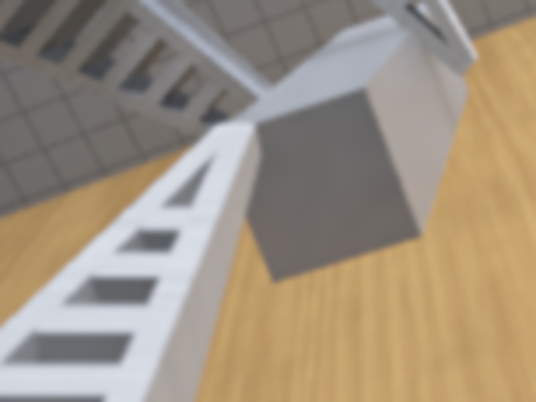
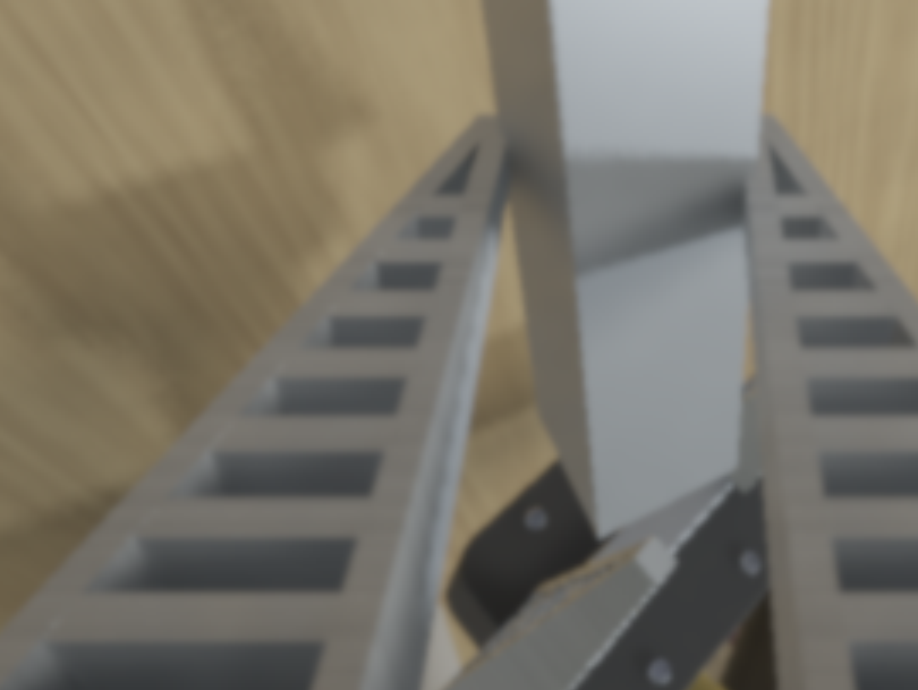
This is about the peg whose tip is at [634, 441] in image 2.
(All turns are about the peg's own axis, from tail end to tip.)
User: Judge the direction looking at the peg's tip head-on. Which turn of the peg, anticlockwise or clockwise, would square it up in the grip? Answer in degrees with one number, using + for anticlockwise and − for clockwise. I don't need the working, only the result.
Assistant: 28
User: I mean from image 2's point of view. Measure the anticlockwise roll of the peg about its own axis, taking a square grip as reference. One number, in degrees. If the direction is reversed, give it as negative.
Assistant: 28
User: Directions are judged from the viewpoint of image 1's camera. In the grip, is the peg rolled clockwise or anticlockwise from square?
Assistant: clockwise
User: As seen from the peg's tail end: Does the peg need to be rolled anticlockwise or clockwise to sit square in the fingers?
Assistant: clockwise
